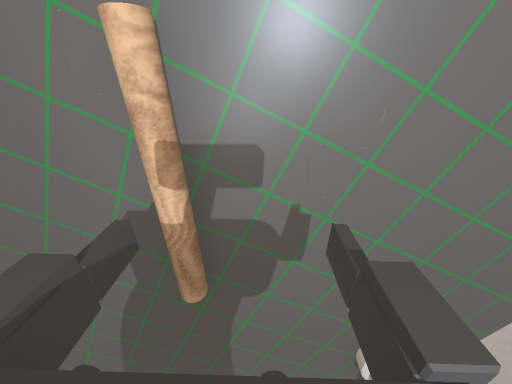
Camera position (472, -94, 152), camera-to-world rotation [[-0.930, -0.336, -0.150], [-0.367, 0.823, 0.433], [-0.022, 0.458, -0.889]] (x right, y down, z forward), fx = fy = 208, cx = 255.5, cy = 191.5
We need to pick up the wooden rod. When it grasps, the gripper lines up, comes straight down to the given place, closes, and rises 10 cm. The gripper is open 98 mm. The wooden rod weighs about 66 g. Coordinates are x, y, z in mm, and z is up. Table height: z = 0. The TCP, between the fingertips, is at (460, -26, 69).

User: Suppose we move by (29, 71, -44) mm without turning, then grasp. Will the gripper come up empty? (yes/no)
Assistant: yes

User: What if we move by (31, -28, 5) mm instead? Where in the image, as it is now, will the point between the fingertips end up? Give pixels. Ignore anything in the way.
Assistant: (177, 169)

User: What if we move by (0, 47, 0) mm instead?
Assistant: (206, 293)

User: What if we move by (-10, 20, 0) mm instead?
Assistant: (236, 269)

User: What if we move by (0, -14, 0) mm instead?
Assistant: (240, 214)
